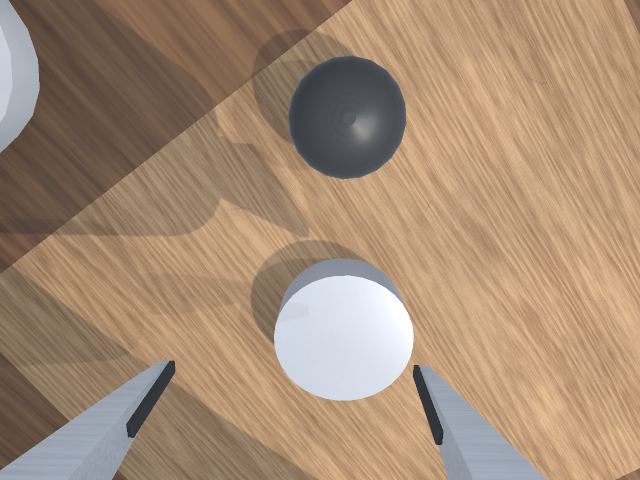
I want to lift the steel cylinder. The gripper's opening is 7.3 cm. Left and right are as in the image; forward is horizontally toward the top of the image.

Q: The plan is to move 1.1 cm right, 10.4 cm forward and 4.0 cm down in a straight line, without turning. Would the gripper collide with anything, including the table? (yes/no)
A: no
